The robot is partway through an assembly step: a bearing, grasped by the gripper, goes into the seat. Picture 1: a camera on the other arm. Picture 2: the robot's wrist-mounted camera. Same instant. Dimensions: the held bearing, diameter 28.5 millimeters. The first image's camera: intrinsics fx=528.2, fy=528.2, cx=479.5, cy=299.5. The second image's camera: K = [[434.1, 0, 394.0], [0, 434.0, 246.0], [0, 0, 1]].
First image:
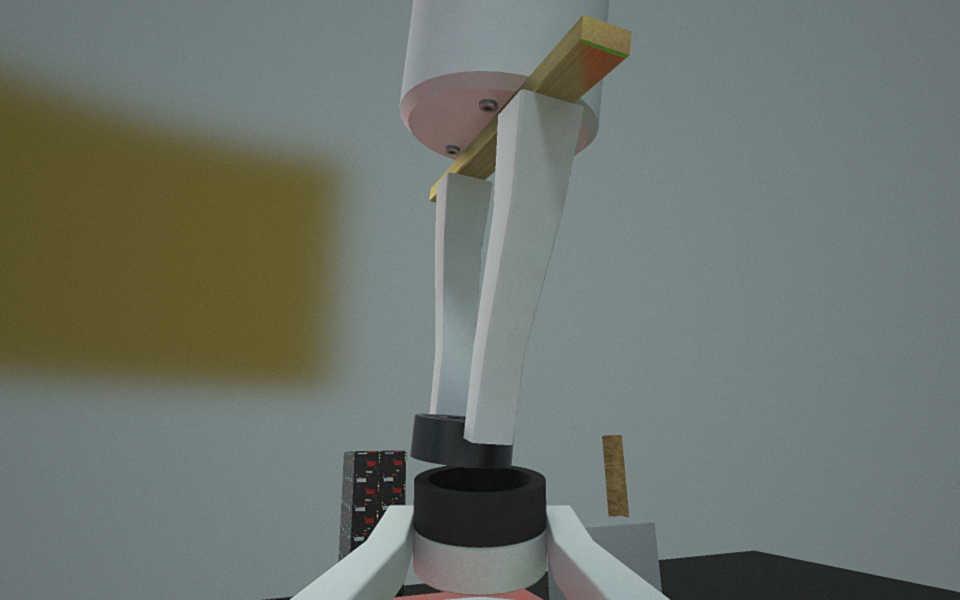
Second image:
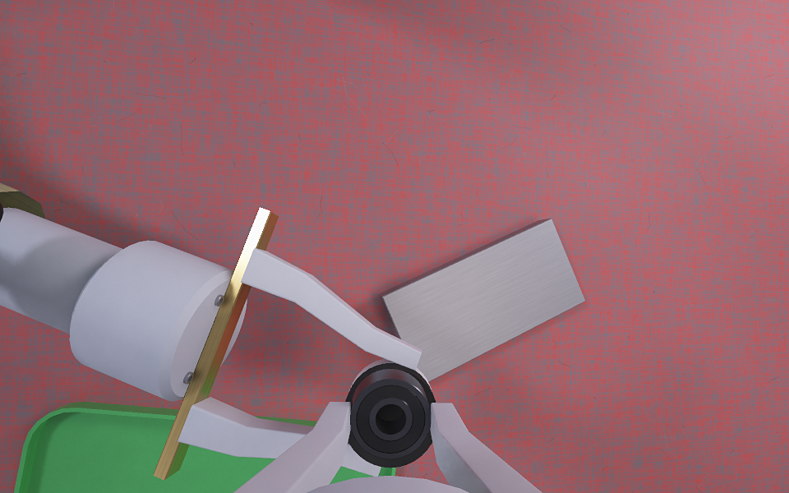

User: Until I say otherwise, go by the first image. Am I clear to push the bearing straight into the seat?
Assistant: No. Swing the bearing's rear end 5° left and 5° towards the camera, pivoting on its leading end. Shift the bearing 5 mm right and 2 mm away from the camera. Then slide it straight in.
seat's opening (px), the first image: [480, 478]
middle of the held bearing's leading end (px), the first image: [461, 459]
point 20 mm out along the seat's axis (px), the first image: [480, 406]
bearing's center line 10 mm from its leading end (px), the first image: [464, 423]
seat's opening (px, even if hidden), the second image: [390, 417]
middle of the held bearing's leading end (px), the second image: [389, 406]
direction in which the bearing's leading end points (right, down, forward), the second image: [-0.05, -0.03, 1.00]
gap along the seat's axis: 6 mm
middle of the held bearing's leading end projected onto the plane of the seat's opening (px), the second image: [389, 402]
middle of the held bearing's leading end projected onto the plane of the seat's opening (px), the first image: [460, 480]
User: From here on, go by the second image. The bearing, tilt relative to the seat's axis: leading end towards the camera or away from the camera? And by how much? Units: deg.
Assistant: 7° towards
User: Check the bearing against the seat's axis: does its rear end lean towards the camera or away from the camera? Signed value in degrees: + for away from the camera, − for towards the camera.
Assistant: 7
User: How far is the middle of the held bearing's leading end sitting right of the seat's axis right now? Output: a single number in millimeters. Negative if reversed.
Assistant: 0
